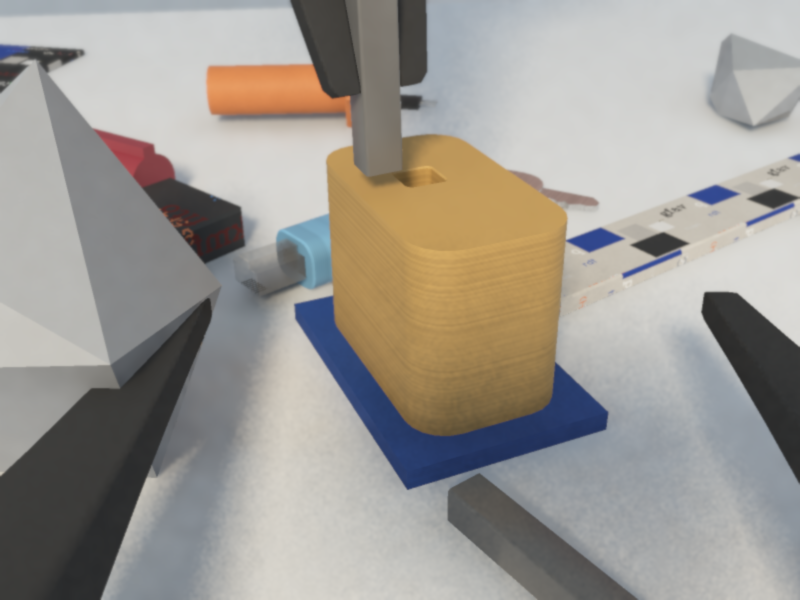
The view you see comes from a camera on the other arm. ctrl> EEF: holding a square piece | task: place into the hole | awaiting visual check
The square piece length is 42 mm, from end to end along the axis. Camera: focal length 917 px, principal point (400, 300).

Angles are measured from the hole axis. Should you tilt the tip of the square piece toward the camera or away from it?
toward
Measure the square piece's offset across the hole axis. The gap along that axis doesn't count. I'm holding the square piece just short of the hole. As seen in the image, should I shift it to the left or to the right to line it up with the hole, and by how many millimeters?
To the right, 8.5 mm
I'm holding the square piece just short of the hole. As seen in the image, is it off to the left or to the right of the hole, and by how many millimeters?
To the left, 8.5 mm
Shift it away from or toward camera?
Away
